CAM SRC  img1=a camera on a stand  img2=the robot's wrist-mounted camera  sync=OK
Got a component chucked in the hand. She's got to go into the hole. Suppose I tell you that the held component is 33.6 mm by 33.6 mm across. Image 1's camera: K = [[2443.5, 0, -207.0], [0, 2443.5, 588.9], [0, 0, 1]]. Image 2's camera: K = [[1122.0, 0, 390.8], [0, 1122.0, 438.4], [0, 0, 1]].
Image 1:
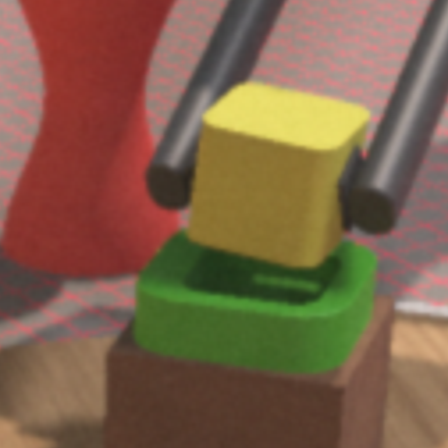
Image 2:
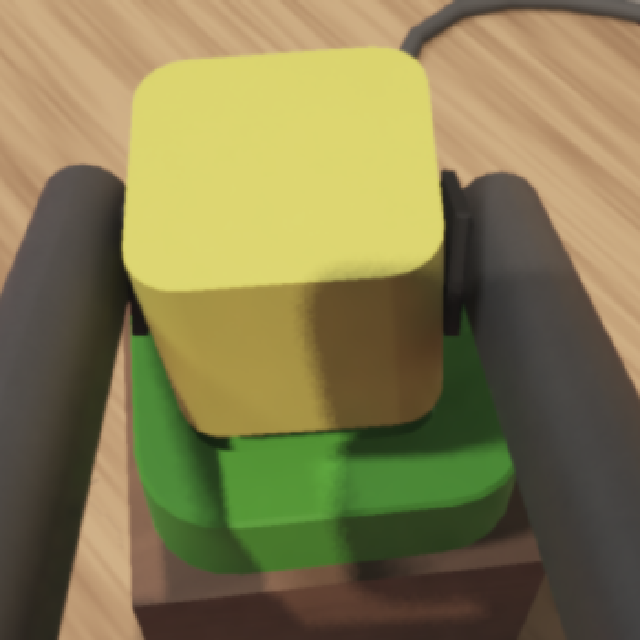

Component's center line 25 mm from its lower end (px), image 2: x=286, y=191
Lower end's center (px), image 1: x=268, y=231
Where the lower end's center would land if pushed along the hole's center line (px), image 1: x=266, y=266
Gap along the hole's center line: 9.4 mm
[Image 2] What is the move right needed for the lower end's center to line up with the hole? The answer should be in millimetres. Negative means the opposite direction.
-0.4
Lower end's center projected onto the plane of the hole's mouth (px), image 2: x=309, y=361
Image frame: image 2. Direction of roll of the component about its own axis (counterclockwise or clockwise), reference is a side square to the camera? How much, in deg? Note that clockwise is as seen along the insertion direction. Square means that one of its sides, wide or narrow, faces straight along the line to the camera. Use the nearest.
Clockwise, 6.3 degrees
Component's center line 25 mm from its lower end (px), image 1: x=284, y=134
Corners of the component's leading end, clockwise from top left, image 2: x=185, y=231, x=425, y=214, x=446, y=420, x=177, y=439
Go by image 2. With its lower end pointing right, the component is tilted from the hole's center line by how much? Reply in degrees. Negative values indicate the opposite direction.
5.1
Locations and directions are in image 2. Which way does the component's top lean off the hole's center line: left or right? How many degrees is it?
Left, 5.1 degrees
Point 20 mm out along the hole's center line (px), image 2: x=304, y=246
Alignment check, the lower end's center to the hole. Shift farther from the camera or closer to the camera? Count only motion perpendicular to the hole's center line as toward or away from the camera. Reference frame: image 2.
Farther
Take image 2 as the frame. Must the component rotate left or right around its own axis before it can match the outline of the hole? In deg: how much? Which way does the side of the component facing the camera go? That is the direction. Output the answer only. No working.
Right, 4.7 degrees
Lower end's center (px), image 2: x=308, y=320
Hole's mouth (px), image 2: x=305, y=339
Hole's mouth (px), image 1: x=262, y=272
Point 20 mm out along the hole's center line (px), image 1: x=267, y=195
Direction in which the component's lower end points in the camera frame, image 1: [-0.04, 0.85, 0.53]
